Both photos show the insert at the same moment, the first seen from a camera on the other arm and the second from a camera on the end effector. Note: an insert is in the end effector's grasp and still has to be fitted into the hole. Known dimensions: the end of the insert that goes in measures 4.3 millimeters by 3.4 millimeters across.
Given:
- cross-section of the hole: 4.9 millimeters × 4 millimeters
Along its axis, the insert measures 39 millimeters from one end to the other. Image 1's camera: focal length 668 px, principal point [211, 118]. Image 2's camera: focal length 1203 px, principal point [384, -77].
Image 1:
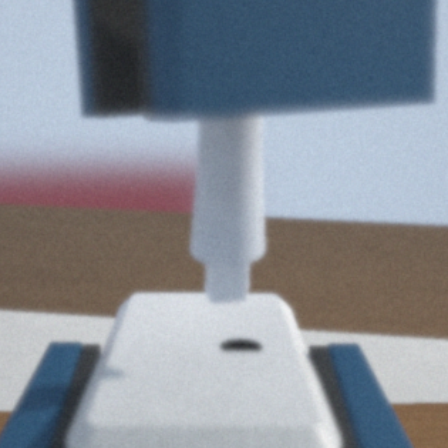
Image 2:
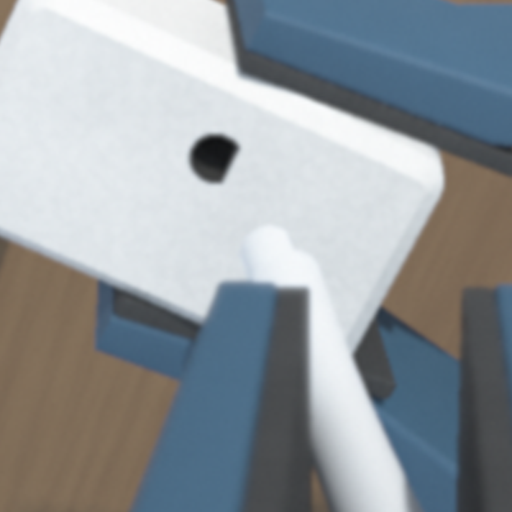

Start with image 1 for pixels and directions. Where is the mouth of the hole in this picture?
[241, 346]
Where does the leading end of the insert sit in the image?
[226, 295]
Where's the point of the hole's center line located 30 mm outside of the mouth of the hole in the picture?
[243, 79]
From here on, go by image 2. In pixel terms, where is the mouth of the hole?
[216, 158]
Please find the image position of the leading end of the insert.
[264, 248]
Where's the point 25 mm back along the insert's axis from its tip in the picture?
[360, 479]
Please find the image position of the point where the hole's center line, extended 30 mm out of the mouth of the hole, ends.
[160, 351]
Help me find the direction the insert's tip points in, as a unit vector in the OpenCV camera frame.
[-0.33, -0.36, 0.87]
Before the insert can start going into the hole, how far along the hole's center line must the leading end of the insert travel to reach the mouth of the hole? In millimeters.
7.7 mm
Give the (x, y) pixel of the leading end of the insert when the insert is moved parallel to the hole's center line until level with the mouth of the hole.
[271, 206]
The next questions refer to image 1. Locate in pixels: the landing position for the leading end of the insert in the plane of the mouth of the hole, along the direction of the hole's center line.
[225, 369]
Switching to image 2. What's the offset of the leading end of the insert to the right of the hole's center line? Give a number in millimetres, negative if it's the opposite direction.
5.6
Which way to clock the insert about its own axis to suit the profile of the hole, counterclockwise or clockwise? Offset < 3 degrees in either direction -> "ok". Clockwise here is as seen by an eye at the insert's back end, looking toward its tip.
Clockwise
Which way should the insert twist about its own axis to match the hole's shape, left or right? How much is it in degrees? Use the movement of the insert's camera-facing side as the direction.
Right, 9 degrees
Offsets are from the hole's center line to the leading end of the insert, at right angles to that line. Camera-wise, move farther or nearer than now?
Nearer
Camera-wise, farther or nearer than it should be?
Farther
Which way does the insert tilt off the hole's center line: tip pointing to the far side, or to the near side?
Near side
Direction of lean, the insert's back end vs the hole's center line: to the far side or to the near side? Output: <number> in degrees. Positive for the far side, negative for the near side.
5
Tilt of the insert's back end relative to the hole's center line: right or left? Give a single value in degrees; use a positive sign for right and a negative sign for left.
20
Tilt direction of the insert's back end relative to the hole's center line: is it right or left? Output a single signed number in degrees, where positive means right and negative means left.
20
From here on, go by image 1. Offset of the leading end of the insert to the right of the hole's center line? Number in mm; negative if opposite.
-1.6
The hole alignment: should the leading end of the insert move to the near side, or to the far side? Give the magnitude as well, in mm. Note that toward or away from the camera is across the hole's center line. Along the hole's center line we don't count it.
Far side, 6.3 mm
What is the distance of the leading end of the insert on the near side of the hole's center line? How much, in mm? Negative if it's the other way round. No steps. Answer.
6.3
